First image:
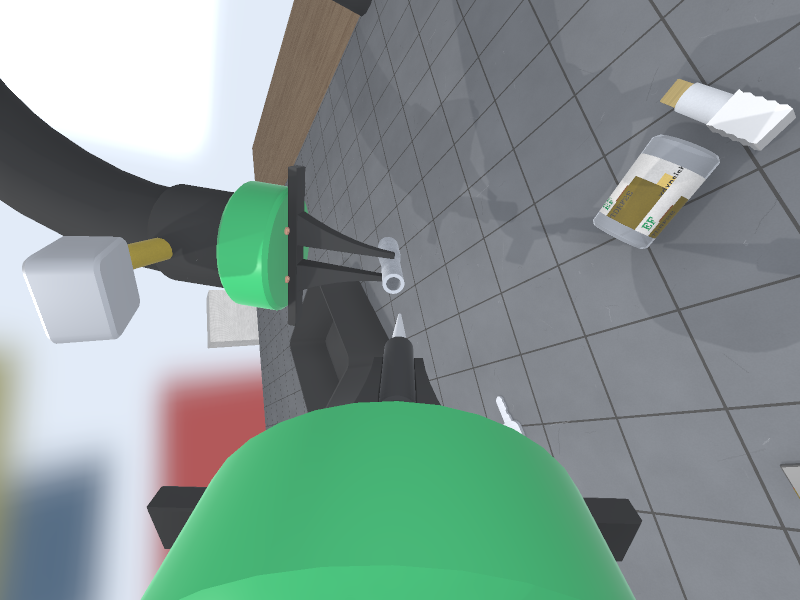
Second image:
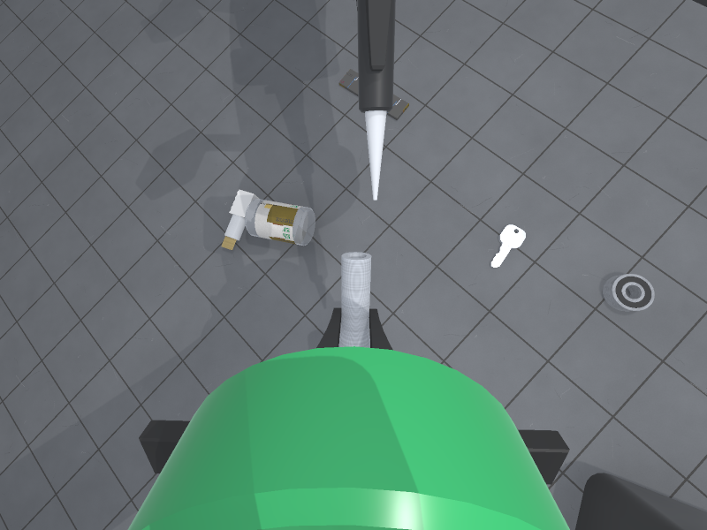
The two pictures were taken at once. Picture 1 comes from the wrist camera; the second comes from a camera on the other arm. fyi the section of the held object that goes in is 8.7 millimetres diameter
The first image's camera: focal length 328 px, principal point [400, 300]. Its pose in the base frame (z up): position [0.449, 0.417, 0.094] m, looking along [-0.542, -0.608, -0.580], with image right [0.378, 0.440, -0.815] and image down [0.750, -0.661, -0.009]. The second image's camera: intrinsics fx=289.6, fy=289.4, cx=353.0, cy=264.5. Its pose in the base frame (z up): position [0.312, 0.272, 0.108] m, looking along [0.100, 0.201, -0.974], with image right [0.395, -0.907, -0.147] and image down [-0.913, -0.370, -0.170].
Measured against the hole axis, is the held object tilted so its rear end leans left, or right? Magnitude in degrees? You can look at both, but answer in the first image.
4.6° left
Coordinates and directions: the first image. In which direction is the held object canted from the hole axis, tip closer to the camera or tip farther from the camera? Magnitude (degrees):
3.6° farther
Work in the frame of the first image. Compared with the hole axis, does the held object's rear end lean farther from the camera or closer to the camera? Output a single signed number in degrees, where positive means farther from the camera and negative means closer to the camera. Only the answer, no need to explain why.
-3.6
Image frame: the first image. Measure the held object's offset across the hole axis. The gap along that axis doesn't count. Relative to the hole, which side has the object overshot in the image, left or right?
Right
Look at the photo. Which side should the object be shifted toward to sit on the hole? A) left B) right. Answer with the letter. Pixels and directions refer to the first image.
A
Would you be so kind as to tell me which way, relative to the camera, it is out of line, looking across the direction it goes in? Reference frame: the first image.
Away from the camera
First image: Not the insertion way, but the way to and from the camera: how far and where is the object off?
8.2 mm too far from the camera
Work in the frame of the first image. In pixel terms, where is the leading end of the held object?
[399, 314]
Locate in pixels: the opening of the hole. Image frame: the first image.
[393, 283]
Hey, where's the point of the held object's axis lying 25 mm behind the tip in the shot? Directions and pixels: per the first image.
[399, 337]
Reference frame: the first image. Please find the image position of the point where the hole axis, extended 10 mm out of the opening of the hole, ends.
[394, 290]
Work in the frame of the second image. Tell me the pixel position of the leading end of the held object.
[375, 199]
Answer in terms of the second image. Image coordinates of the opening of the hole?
[356, 255]
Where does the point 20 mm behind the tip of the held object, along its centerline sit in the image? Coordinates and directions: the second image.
[375, 150]
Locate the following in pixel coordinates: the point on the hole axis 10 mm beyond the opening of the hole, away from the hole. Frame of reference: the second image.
[357, 234]
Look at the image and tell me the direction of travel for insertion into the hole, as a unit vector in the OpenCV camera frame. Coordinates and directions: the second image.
[-0.02, 0.95, 0.30]
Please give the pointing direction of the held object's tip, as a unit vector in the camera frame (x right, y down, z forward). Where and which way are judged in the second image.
[0.02, 0.92, 0.39]
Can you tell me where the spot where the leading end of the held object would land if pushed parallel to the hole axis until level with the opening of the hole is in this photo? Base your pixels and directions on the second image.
[373, 254]
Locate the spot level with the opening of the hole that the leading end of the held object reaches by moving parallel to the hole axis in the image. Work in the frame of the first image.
[396, 295]
